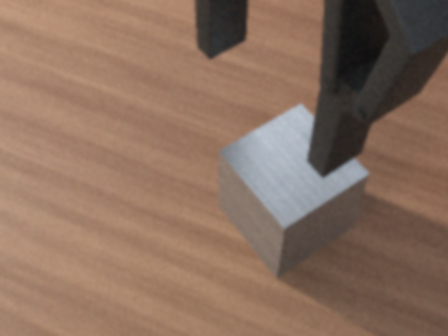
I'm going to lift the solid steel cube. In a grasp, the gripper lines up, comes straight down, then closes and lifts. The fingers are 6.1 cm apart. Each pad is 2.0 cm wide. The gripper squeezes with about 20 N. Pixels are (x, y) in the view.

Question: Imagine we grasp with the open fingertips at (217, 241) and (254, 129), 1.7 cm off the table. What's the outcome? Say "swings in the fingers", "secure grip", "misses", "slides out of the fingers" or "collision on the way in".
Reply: slides out of the fingers
